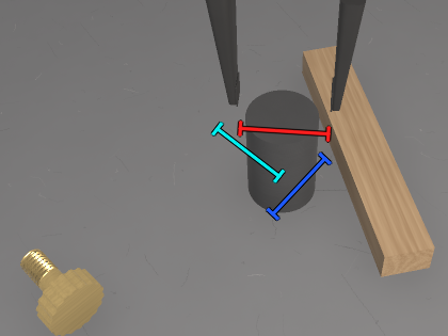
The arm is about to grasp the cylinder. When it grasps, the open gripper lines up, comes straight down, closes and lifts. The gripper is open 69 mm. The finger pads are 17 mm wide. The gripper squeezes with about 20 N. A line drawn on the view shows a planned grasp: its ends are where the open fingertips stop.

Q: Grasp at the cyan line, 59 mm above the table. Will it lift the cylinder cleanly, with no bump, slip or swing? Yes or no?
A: No
